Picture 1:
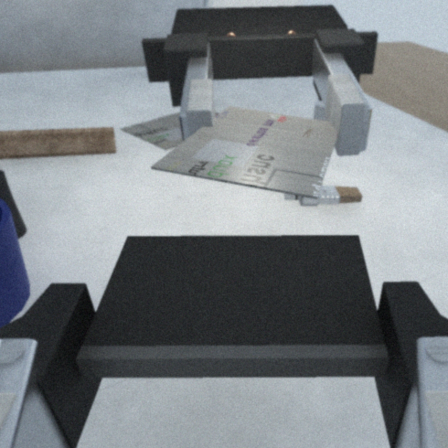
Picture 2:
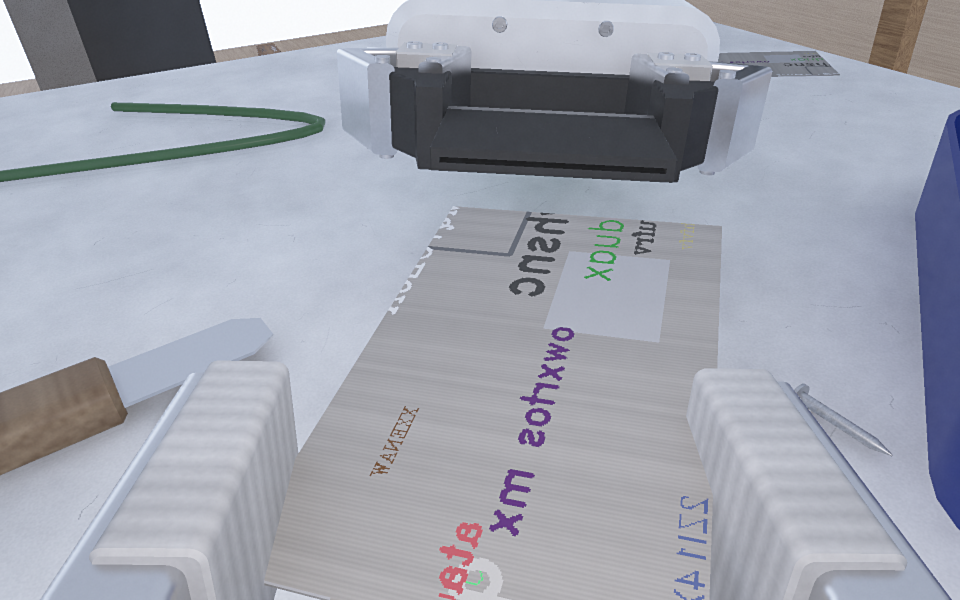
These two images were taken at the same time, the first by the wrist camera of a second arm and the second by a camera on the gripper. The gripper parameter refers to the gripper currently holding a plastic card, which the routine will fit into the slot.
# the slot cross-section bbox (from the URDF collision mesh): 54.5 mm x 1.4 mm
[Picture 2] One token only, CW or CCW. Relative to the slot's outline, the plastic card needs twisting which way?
CW
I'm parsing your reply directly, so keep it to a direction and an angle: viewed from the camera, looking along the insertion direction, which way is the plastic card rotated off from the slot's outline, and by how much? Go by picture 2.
counterclockwise 5.2°
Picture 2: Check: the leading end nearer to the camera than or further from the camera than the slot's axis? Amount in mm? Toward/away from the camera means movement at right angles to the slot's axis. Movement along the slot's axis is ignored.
0.9 mm further
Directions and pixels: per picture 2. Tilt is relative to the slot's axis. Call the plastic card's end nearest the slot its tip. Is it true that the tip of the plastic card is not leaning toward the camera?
No
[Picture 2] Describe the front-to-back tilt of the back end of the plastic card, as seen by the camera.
Leaning away from the camera
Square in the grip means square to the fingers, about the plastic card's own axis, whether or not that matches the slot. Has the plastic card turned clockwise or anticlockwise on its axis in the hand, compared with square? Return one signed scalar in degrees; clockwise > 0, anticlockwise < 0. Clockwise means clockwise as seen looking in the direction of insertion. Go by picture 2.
-7.1
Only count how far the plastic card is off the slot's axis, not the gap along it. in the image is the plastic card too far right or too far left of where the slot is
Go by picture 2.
too far right
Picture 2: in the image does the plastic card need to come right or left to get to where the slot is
left
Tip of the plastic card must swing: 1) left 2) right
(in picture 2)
1
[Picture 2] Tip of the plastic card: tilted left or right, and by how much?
Right by 13.5°
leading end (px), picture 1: (231, 182)
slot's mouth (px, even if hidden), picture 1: (243, 243)
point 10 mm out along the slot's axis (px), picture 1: (245, 221)
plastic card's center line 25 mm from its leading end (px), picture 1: (252, 157)
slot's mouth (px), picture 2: (551, 165)
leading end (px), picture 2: (580, 216)
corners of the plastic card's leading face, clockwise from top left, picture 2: (459, 206), (714, 224), (713, 228), (460, 209)
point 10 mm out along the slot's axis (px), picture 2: (552, 180)
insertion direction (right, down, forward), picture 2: [0.07, -0.50, 0.86]
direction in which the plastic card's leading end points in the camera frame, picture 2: [0.28, -0.60, 0.75]
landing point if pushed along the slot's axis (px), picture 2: (573, 166)
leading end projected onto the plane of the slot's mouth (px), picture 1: (223, 243)
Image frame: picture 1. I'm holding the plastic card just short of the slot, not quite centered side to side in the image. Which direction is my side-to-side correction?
Rightward.
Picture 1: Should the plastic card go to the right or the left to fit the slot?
It should go to the right.
